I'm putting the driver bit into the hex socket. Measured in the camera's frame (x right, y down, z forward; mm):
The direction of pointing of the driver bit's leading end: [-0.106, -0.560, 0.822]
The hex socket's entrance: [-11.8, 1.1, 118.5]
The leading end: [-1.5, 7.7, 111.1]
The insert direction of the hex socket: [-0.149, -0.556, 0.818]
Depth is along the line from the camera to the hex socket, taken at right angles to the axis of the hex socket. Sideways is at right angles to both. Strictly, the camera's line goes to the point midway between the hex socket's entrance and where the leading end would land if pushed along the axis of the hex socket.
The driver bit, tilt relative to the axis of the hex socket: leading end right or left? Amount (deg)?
Right, 2 deg

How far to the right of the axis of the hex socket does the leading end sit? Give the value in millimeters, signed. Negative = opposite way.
+8.6

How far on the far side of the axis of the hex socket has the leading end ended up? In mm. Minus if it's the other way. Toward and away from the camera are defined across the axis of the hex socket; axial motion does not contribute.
+2.2
